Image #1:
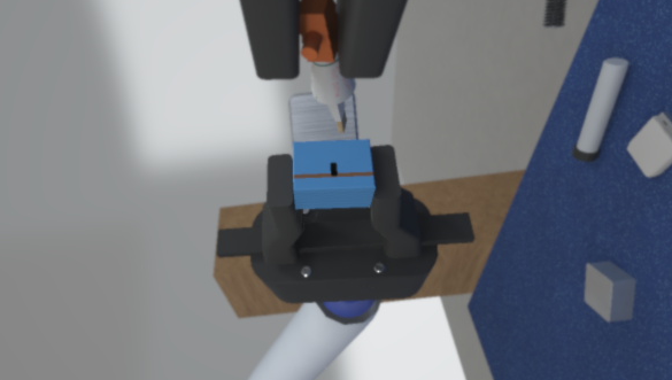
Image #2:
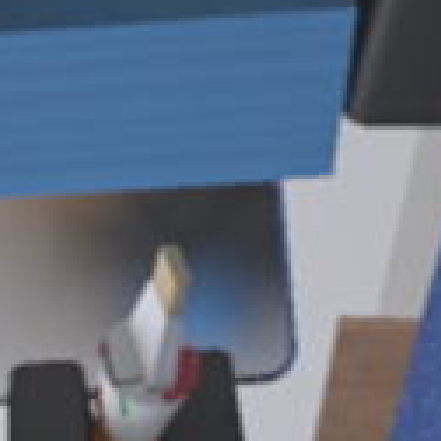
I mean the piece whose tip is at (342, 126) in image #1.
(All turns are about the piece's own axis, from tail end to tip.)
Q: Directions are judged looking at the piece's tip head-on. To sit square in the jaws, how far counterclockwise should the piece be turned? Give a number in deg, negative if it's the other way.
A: -15
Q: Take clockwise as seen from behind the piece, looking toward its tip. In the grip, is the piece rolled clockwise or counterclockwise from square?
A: Clockwise
